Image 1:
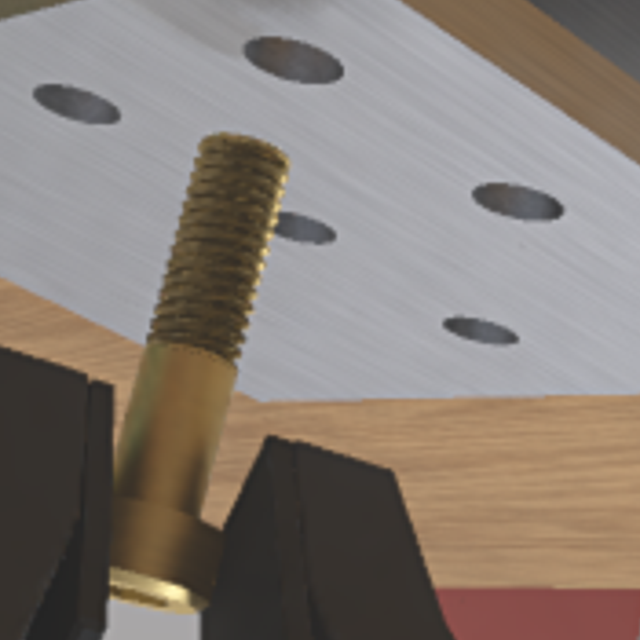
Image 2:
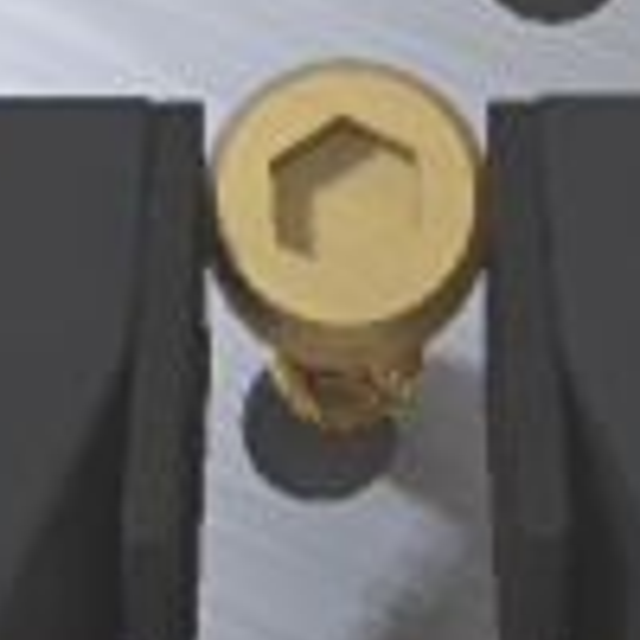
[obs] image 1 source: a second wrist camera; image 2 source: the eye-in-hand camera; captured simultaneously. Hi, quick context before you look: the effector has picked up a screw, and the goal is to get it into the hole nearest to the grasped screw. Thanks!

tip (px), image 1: (246, 151)
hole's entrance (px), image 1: (293, 61)
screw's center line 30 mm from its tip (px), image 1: (152, 503)
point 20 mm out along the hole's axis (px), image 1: (234, 287)
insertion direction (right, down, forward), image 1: [0.24, -0.92, 0.31]
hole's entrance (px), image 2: (320, 422)
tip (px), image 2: (346, 354)
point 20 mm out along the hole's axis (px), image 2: (317, 356)
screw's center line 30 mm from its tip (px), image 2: (346, 232)
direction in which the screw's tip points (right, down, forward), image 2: [-0.03, 0.32, 0.95]
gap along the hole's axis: 8.0 mm
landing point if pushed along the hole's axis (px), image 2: (346, 381)
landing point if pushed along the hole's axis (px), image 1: (269, 64)

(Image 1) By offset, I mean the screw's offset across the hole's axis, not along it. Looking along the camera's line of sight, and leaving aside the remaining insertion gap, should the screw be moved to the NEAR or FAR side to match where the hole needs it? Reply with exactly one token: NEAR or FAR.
NEAR

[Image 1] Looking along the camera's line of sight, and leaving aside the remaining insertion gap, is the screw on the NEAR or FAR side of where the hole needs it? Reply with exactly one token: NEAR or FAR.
FAR

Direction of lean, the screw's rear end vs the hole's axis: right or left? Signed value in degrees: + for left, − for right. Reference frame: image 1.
0
